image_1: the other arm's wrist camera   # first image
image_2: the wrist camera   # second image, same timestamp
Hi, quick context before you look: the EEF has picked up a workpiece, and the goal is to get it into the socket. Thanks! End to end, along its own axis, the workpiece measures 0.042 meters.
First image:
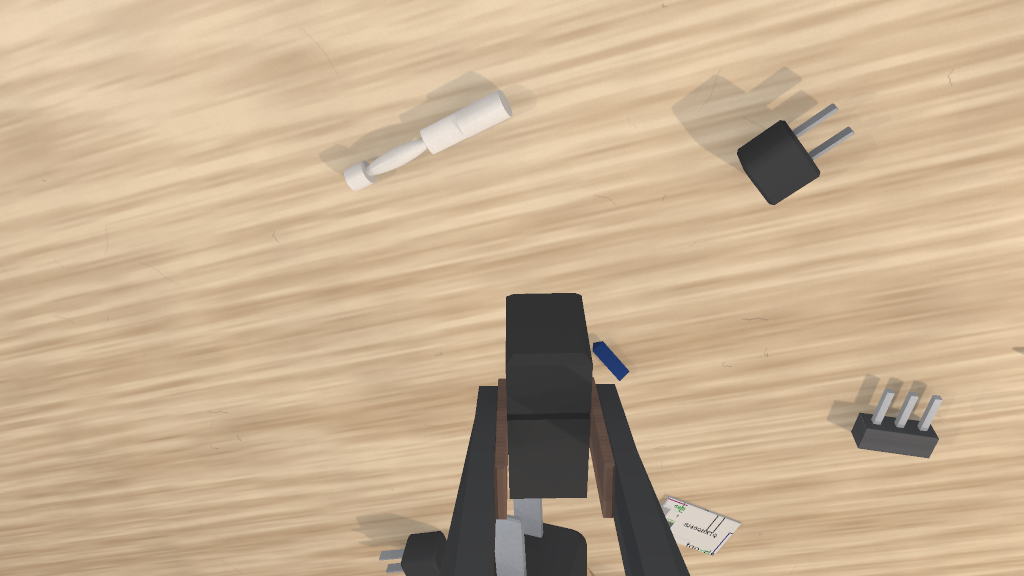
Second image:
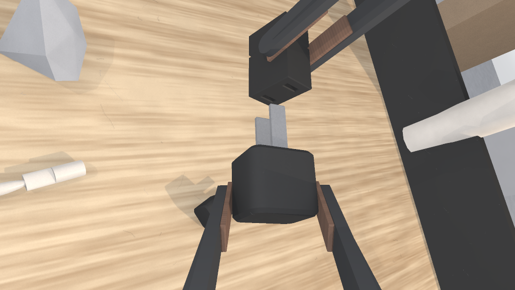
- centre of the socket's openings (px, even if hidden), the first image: (545, 457)
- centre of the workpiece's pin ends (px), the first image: (516, 493)
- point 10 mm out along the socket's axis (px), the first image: (545, 493)
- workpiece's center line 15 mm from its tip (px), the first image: (520, 543)
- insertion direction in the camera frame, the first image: [-0.02, -0.86, -0.51]
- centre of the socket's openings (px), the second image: (279, 93)
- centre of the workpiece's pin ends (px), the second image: (269, 111)
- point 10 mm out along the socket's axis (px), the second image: (280, 115)
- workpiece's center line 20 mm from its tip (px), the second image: (271, 159)
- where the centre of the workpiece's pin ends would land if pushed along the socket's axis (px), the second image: (268, 88)
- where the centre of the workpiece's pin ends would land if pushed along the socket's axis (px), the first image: (516, 456)

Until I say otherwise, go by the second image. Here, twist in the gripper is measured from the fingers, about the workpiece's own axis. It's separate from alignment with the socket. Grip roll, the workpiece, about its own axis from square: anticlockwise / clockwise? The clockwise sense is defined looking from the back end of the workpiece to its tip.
clockwise

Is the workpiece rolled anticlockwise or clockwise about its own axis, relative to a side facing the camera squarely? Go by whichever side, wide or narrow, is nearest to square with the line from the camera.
clockwise

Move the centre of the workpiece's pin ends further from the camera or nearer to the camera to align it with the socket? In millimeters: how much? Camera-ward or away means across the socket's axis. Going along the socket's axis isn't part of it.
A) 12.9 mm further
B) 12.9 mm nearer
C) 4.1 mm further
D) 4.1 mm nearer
C

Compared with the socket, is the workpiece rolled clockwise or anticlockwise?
anticlockwise

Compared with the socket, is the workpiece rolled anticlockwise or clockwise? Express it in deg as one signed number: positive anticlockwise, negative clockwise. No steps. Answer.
19

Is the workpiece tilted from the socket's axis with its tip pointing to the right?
no

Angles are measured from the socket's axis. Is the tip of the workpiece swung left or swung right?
It's swung left.
